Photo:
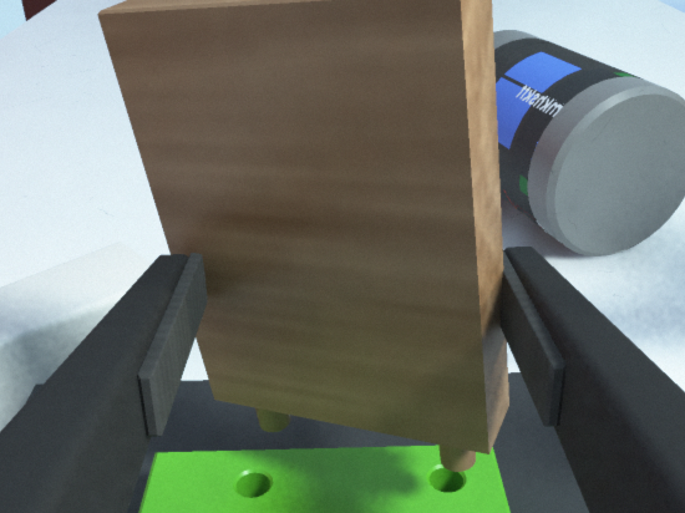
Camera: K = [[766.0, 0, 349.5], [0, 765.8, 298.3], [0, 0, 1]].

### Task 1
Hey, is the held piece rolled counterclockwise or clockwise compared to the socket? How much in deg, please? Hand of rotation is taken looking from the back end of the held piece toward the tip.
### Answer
clockwise, 26 degrees
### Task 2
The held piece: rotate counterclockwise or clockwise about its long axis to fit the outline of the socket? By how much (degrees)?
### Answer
counterclockwise, 26 degrees
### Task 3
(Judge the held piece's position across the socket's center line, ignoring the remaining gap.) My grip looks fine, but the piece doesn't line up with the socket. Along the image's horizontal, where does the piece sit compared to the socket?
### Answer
To the right of it.
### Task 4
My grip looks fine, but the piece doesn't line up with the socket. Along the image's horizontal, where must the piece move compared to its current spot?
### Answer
To the left of it.
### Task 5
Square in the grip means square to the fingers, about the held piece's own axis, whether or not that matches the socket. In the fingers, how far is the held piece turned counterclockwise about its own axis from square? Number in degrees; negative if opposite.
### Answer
-26
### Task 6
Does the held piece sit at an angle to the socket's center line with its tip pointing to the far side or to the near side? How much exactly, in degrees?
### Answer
far side, 1 degree
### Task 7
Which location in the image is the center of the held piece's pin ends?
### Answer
(362, 441)
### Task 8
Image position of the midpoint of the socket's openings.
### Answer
(349, 480)
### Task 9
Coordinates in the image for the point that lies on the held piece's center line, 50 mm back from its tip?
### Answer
(315, 181)
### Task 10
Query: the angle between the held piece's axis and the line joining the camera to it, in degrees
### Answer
48 degrees
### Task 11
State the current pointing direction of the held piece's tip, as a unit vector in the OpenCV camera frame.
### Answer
[0.14, 0.84, 0.52]
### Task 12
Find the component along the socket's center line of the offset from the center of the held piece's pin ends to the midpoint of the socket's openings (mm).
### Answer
9 mm
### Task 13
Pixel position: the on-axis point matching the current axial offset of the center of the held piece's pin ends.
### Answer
(349, 441)
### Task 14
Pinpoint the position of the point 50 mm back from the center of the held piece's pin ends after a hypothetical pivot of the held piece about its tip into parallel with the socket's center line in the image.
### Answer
(360, 176)
